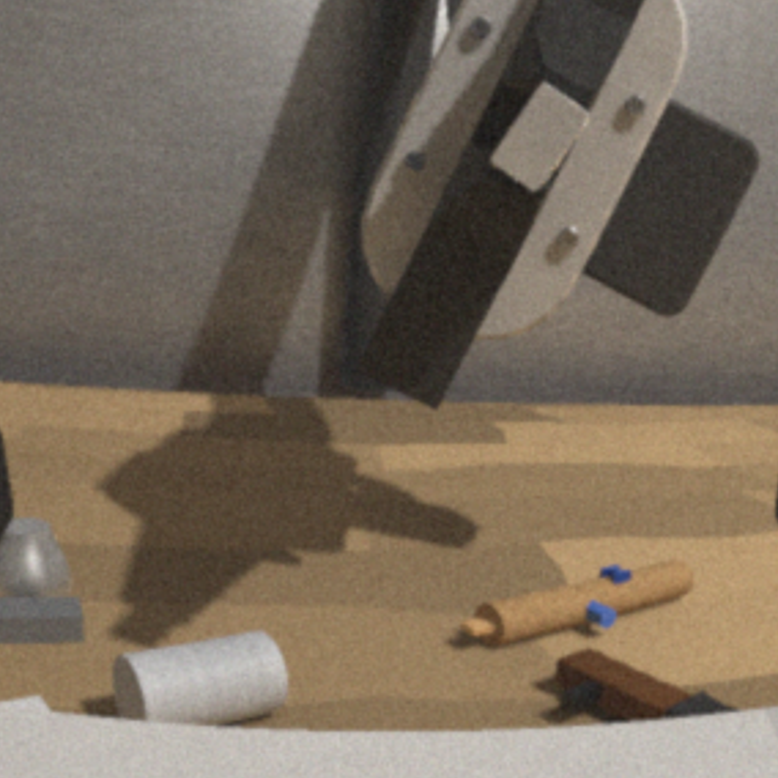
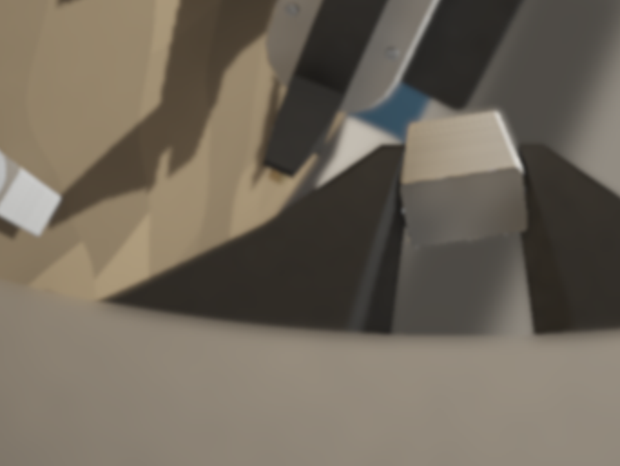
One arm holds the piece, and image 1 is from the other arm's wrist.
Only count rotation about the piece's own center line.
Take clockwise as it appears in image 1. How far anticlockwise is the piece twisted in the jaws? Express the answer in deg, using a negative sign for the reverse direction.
-8

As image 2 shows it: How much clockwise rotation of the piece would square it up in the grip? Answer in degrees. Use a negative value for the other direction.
+8

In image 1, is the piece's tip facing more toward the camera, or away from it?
Toward
